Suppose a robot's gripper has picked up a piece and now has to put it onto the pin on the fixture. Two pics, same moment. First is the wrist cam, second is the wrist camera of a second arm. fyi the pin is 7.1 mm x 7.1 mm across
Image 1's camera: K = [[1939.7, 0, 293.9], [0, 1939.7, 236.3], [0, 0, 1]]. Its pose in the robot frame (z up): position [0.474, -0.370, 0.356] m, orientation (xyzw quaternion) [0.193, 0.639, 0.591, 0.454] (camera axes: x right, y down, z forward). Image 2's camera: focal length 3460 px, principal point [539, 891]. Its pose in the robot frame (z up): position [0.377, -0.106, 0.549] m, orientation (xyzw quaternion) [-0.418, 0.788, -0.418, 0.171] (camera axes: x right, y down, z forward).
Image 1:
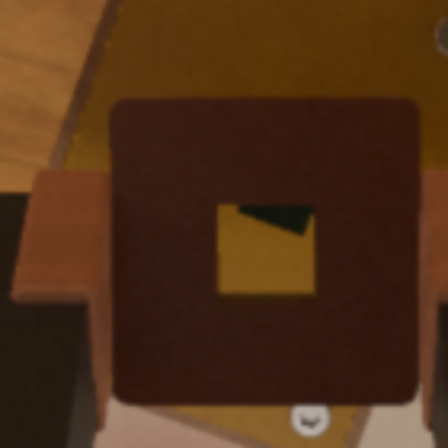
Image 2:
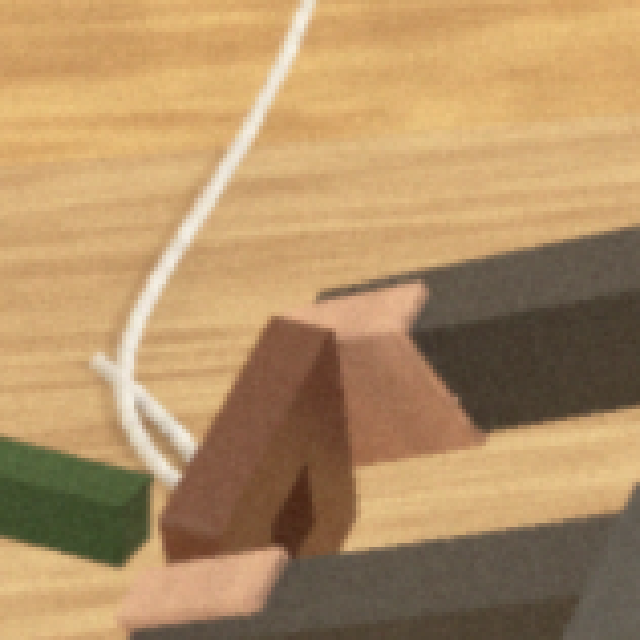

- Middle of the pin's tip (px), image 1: [282, 191]
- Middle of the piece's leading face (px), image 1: [266, 245]
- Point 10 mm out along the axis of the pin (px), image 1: [281, 201]
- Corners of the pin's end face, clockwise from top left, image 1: [261, 145], [329, 170], [303, 237], [236, 212]
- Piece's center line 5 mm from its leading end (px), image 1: [265, 251]
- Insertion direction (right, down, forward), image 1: [0.00, -0.12, 0.99]
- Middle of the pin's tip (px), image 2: [137, 522]
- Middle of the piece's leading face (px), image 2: [232, 508]
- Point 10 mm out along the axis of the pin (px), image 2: [230, 546]
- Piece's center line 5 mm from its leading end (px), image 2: [280, 521]
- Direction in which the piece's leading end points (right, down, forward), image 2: [-0.94, -0.27, 0.23]
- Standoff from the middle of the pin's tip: 10.2 mm
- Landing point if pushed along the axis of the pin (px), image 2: [137, 483]
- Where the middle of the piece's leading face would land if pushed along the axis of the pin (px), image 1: [267, 232]
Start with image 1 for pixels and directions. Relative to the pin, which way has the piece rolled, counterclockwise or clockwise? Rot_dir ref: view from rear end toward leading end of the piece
Counterclockwise
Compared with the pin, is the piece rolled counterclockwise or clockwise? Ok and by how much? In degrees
20.6 degrees counterclockwise
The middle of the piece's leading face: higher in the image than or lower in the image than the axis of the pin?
Lower
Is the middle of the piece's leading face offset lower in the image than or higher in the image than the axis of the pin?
Lower
